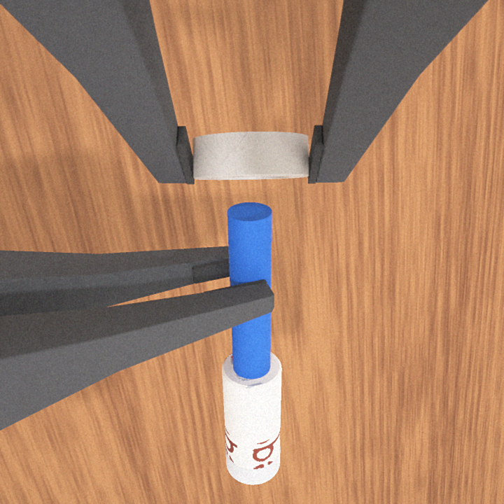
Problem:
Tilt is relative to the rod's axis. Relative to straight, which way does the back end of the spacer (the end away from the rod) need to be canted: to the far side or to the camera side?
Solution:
Camera side

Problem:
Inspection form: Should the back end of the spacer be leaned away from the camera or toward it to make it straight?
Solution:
The back end should be leaned 23° toward the camera.

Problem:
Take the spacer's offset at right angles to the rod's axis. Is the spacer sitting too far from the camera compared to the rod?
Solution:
No
